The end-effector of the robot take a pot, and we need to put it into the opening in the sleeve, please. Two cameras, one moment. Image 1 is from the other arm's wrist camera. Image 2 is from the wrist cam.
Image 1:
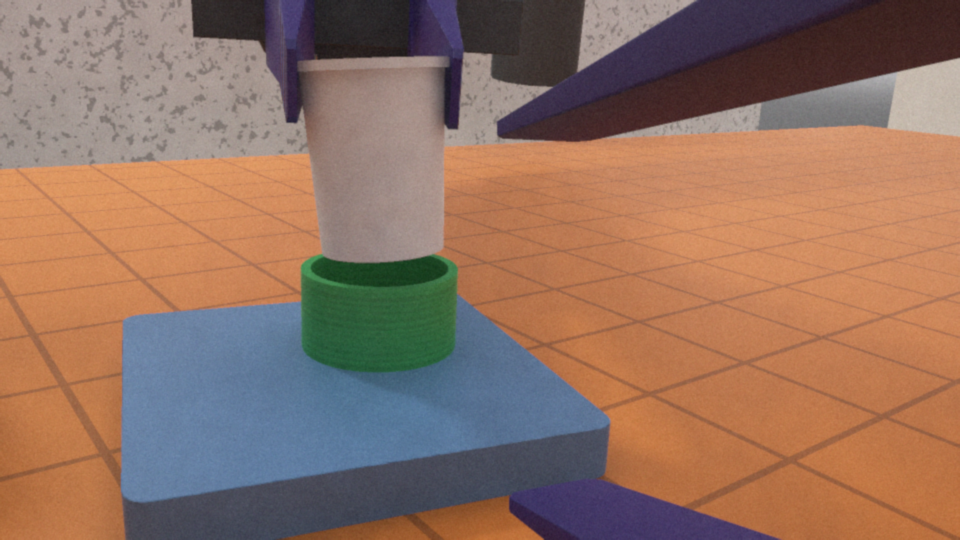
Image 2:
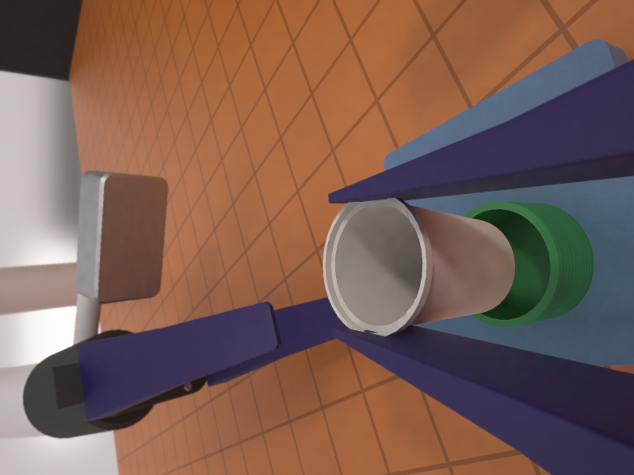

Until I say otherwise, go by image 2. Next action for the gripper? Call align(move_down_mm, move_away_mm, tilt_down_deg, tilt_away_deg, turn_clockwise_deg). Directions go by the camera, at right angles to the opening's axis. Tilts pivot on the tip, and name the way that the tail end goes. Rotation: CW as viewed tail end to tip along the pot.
align(0.1, -4.7, 4, 4, 0)

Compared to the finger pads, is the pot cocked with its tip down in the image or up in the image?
Down
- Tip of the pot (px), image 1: [383, 249]
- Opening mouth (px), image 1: [380, 266]
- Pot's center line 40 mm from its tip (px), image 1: [371, 63]
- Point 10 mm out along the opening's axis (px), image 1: [380, 224]
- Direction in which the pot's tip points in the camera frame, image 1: [0.03, 0.97, 0.23]
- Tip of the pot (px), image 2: [470, 266]
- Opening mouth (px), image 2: [496, 264]
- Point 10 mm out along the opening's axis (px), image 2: [474, 266]
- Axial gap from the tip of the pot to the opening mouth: 5.4 mm
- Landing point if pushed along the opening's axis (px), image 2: [482, 265]
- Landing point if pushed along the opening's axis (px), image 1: [383, 272]
